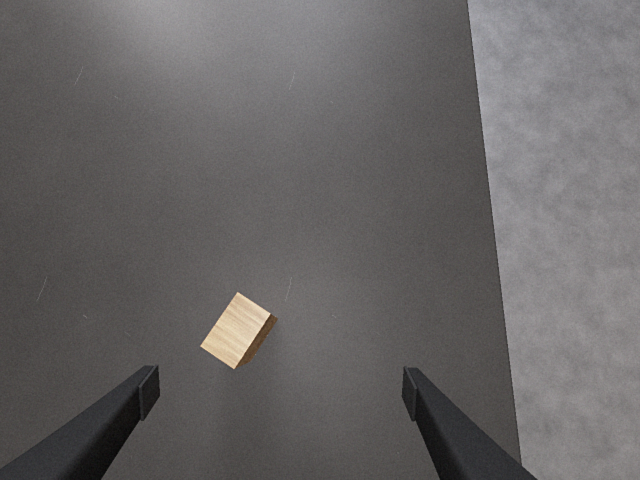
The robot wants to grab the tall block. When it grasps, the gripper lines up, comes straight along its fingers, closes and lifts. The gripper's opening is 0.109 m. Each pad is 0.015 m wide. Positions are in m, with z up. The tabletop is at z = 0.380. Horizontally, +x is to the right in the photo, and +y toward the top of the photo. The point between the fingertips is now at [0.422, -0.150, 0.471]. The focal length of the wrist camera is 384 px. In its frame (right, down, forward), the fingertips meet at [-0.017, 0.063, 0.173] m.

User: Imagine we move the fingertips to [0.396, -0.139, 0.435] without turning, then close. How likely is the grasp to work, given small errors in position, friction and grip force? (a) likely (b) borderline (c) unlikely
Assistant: a

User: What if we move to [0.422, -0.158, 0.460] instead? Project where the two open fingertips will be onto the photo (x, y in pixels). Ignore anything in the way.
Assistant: [166, 395] and [397, 396]

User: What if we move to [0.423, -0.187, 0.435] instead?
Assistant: [181, 449] and [391, 449]
